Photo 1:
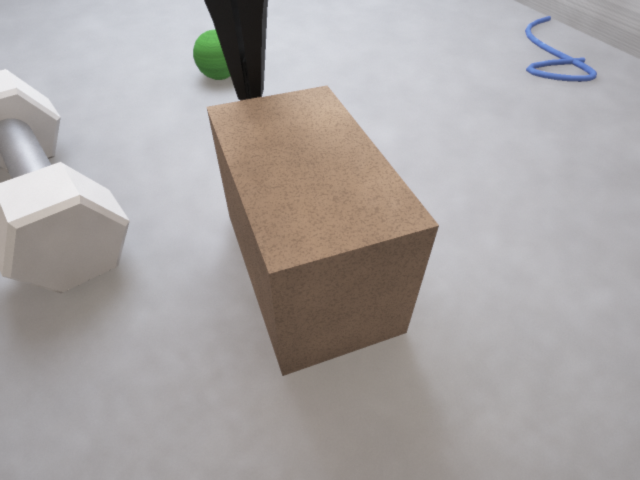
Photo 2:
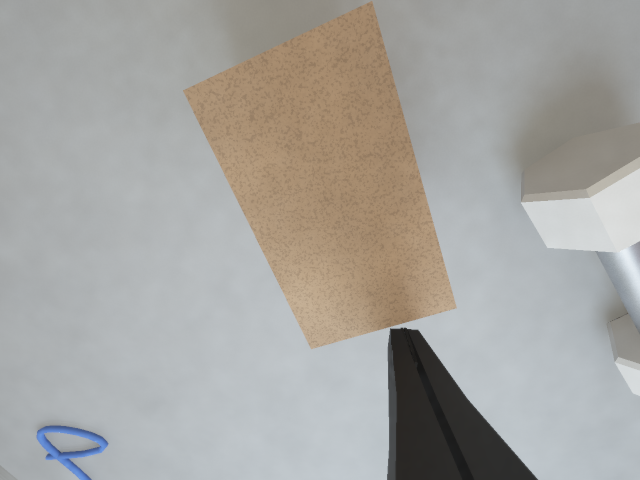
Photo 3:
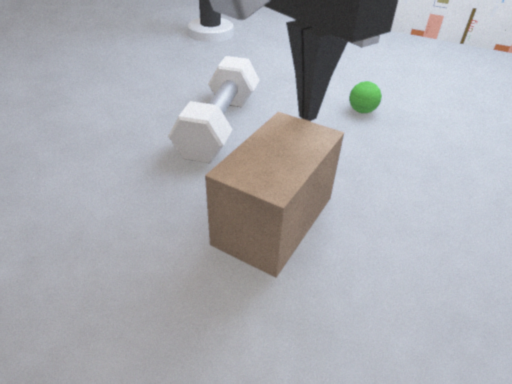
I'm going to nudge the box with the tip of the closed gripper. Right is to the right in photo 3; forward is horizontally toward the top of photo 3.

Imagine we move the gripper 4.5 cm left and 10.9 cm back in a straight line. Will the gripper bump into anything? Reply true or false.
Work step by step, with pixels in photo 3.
Path of the gripper's tip: [307, 118] to [264, 187]
Height above the table: 7.8 cm to 7.8 cm
After 0.4 cm, a finger hits the box at [307, 120].
Answer: true
